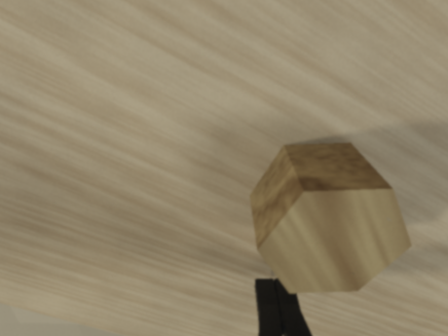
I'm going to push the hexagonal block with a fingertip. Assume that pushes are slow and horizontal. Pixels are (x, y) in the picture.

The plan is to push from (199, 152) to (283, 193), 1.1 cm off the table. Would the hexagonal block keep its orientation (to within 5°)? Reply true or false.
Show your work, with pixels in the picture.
In the picture, it goes mostly right.
The center of mass is at (320, 217). Projected to the push's height, it's at (316, 209).
The push's line passes through the center of mass.
Pushing right, through the center of mass, slides it with almost no turn.
Answer: true
